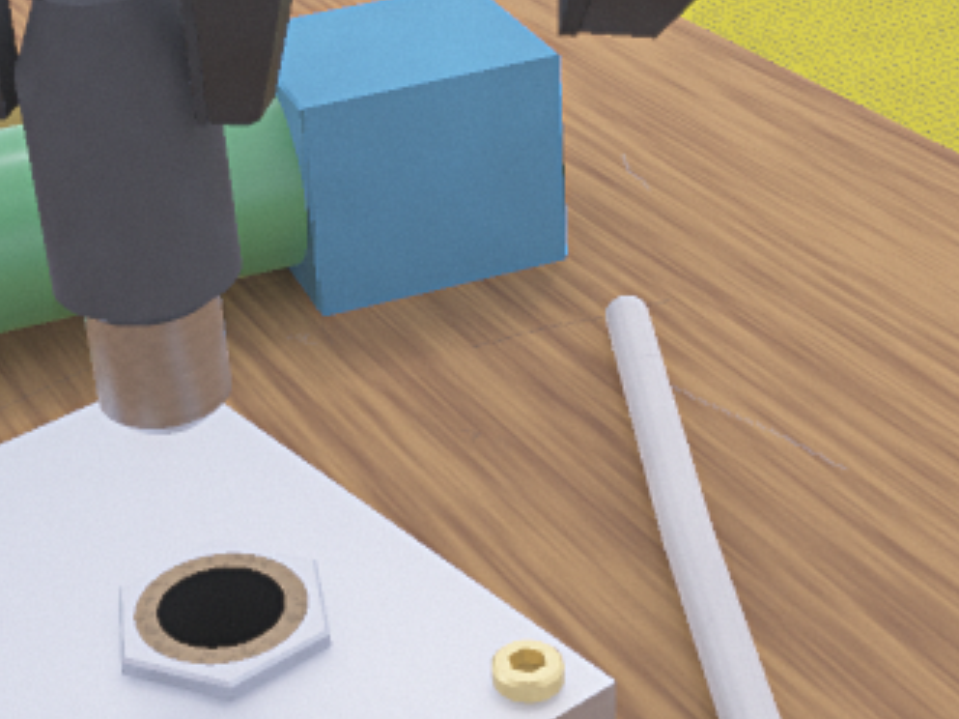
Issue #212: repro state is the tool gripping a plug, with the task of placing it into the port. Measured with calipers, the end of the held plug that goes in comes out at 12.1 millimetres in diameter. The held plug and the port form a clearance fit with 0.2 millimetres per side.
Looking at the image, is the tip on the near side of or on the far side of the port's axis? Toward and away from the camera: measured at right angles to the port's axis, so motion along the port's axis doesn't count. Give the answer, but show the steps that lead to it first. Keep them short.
Tip at (168, 408), port at (221, 606)
Gap along the axis ≈ 23.8 mm
Pushed straight in, it lands at (197, 619)
Its miss has a component of 9.2 px to the near side
Scale that way ≈ 6.54 px/mm
Offset = 9.2 / 6.54 = 1.4 mm
So: near side

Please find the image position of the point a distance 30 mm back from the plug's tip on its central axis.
(120, 106)

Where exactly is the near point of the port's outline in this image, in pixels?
(227, 648)

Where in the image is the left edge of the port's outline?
(156, 616)

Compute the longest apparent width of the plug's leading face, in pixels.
94 px

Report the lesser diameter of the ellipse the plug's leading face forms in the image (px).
50 px

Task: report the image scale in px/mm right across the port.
10.4

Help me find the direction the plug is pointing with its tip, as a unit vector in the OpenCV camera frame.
[0.11, 0.89, 0.44]

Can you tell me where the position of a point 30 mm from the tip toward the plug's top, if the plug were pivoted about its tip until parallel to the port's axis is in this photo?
(125, 105)
